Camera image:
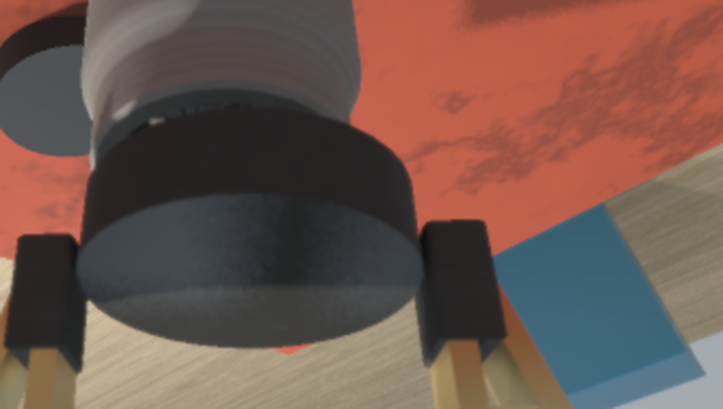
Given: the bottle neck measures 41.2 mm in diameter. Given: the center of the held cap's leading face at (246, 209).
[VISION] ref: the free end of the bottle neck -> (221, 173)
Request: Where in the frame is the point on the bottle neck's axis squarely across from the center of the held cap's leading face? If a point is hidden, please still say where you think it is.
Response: (221, 219)
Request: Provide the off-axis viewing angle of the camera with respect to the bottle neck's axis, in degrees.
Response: 55.2 deg
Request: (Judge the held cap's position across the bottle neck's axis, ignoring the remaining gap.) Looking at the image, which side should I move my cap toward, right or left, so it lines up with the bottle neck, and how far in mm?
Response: Left, 3.7 mm
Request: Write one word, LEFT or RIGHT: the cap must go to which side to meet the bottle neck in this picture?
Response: LEFT
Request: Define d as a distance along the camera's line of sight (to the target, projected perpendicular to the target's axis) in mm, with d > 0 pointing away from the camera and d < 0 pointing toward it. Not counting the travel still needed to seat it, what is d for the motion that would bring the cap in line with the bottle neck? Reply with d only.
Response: 2.7
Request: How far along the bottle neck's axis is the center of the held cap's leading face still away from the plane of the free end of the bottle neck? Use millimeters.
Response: 8.5 mm
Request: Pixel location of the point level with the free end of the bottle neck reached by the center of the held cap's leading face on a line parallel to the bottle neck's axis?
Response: (244, 162)
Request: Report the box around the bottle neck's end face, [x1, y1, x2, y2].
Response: [95, 88, 348, 236]
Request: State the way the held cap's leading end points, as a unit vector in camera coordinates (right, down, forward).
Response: [0.04, -0.88, 0.47]
